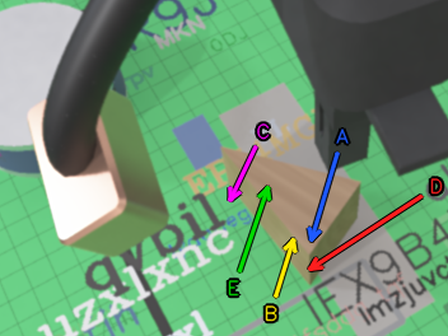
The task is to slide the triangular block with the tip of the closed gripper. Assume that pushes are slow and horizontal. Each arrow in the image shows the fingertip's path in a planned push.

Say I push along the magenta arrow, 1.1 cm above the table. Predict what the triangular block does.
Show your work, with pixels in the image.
The push goes from (255, 147) to (230, 199).
In the image, it goes mostly down.
The center of mass is at (297, 211). Projected to the push's height, it's at (297, 219).
The push's line passes left of the center of mass.
Pushing down, left of the center of mass, turns it counterclockwise.
Answer: It slides, and turns counterclockwise by about 30° (seen from above).
